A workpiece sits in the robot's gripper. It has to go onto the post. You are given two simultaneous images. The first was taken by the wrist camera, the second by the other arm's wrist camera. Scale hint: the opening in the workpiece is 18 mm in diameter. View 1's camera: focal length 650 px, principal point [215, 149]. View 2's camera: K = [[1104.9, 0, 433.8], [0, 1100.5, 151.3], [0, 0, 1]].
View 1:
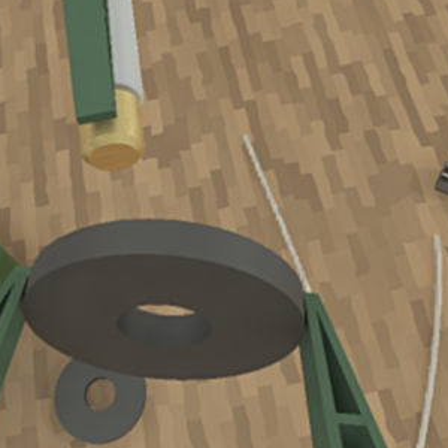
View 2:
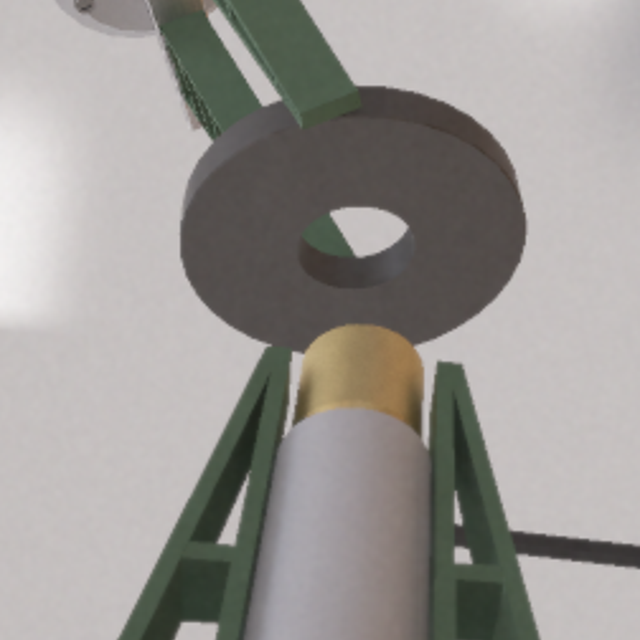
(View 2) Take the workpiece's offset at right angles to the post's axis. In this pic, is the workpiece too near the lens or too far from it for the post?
Too far

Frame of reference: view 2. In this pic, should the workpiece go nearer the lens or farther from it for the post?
Nearer

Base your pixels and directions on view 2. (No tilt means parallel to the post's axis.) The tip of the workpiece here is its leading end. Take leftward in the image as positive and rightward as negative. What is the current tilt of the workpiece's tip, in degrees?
-8°

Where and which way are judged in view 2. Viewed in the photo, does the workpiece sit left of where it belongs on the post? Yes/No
Yes

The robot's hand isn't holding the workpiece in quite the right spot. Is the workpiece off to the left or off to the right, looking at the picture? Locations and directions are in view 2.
It's off to the left.

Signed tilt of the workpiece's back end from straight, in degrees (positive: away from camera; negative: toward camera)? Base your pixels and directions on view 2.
-11°
